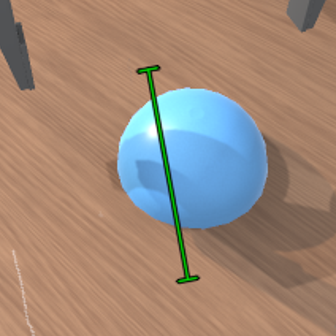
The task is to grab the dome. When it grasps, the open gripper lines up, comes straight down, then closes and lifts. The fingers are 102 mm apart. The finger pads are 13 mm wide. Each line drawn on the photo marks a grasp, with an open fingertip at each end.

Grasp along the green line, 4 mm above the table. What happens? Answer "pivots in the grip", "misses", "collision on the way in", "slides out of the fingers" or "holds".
holds
